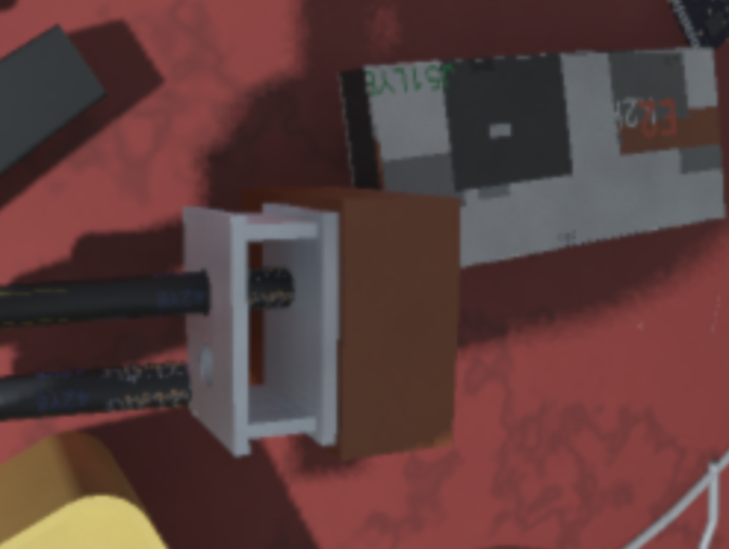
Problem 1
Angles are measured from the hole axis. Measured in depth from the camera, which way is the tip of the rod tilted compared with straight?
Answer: Toward the camera

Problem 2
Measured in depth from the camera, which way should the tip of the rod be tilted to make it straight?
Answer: Away from the camera

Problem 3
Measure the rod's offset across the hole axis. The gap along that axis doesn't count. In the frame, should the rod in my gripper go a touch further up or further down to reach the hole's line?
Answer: up

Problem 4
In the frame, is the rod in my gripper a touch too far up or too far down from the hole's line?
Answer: down

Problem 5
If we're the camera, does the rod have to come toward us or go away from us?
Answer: away from us

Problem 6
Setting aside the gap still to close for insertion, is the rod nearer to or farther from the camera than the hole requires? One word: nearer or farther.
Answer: nearer
